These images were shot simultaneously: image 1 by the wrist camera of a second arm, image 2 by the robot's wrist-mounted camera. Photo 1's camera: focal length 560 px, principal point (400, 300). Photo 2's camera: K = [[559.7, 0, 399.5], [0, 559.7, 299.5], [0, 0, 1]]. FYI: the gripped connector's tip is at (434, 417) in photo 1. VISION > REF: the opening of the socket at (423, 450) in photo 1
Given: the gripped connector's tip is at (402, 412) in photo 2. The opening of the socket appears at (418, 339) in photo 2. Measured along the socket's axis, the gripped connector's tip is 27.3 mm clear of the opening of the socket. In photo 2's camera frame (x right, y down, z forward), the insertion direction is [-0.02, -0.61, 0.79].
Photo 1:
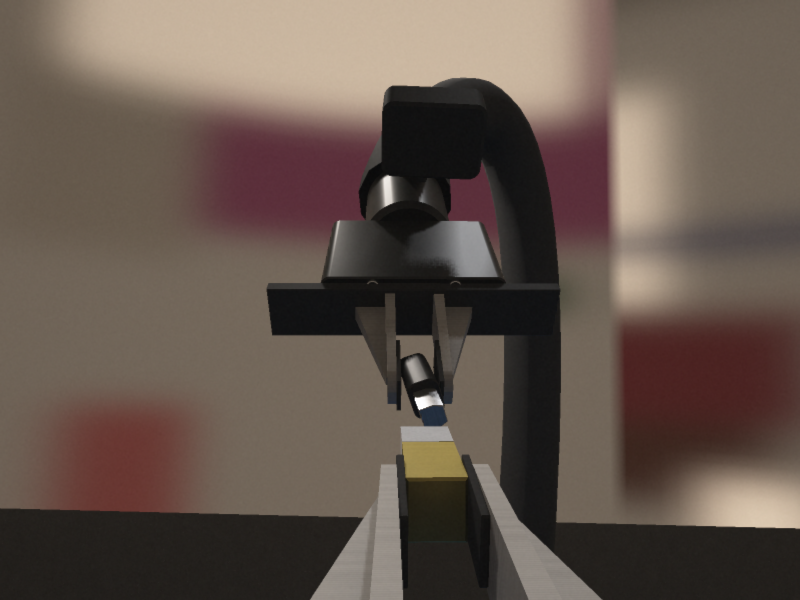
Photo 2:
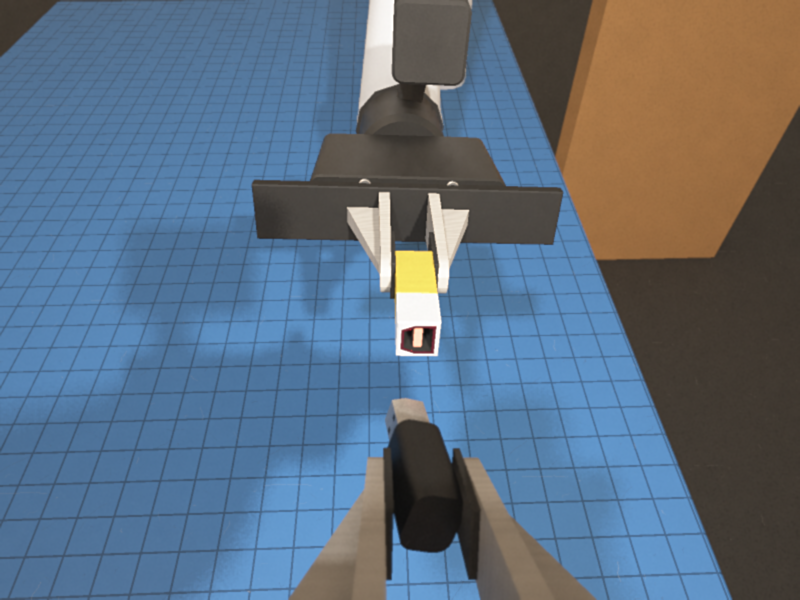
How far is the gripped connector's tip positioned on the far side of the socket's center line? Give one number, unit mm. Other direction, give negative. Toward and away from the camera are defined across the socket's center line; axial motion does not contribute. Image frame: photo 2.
-2

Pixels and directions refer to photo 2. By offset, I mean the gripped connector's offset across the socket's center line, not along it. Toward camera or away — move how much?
2 mm away from the camera.

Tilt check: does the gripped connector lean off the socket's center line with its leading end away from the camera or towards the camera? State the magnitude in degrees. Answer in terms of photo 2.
away, 13°

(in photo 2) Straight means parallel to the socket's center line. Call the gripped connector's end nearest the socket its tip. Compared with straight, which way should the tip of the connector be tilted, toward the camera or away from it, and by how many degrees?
Toward the camera, 13°

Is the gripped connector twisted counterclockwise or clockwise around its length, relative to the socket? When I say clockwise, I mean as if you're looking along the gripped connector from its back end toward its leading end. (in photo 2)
clockwise

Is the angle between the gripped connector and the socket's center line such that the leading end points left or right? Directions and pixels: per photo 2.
left

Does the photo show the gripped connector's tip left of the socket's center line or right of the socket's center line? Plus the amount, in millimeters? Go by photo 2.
left, 5 mm

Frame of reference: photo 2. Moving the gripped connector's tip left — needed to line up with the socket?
no

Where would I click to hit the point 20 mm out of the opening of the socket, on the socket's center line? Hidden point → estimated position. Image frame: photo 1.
(419, 428)

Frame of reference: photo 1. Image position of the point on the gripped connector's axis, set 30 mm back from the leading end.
(417, 376)

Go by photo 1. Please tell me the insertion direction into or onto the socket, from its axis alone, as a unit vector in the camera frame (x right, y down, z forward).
[0.02, 0.04, -1.00]

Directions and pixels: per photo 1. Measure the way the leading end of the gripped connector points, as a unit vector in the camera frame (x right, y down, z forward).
[0.14, 0.28, -0.95]

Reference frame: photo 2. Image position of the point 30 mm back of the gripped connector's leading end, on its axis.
(427, 505)

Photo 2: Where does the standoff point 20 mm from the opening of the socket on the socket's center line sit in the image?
(421, 393)

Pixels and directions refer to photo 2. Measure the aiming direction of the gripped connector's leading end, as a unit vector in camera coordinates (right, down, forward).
[-0.15, -0.40, 0.90]

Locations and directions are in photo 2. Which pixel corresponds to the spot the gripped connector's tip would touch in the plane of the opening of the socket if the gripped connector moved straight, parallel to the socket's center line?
(400, 335)

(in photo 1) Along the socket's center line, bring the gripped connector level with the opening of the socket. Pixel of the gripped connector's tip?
(443, 444)
